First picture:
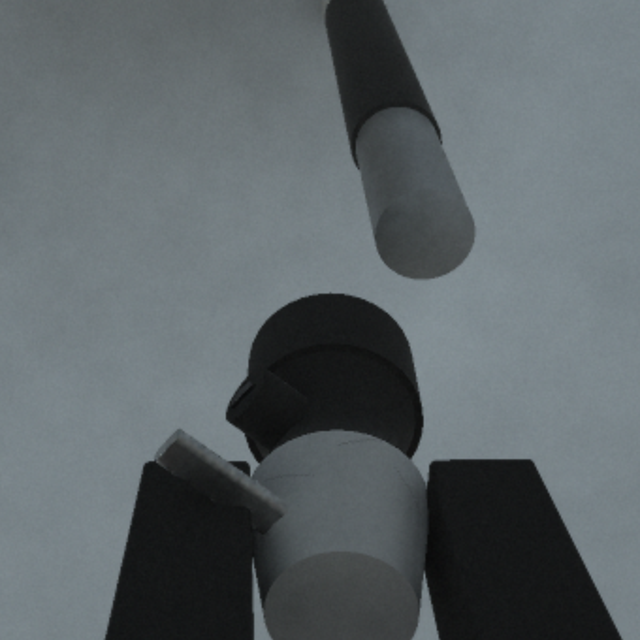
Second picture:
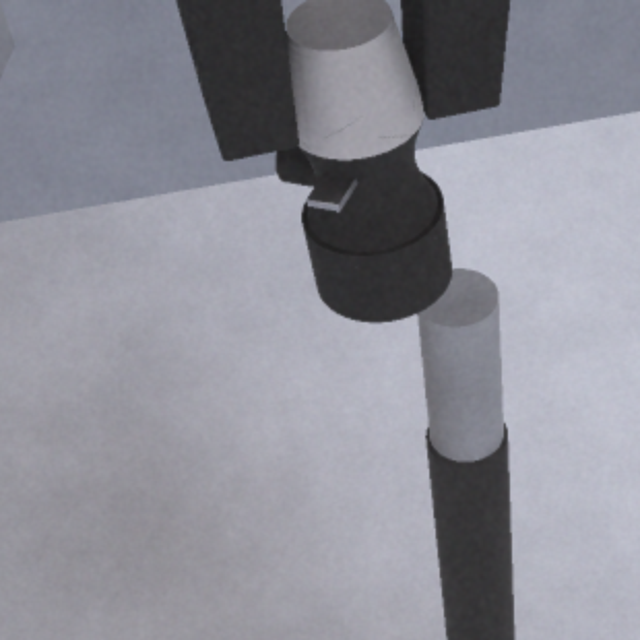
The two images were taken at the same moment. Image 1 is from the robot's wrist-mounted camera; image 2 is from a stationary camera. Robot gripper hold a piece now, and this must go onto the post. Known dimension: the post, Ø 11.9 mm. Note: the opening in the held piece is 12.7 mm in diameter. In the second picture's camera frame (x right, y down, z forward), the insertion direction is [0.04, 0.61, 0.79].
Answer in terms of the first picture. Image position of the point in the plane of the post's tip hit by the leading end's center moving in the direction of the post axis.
(323, 297)
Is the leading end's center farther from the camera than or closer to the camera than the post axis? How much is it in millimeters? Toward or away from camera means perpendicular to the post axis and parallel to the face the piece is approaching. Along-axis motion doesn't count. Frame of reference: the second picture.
10.9 mm closer
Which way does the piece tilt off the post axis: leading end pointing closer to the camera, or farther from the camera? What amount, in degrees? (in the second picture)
2° closer
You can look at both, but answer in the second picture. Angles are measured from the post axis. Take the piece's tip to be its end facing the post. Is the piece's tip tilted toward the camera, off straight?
Yes.
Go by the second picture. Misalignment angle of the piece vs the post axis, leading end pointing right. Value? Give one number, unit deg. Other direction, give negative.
2
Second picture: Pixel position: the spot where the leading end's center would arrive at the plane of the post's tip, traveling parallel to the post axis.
(394, 358)
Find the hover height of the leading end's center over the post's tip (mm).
15.3
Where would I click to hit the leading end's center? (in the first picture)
(330, 365)
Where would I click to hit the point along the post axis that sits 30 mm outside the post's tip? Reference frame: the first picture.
(469, 375)
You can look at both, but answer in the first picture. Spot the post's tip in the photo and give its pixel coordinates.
(424, 235)
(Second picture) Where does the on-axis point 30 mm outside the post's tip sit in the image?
(445, 124)
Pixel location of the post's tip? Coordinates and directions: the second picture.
(457, 297)
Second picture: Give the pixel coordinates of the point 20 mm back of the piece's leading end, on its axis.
(362, 149)
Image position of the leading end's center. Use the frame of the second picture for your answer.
(384, 276)
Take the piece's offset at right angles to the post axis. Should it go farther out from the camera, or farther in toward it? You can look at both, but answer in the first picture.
Farther in toward the camera, 5.6 mm.
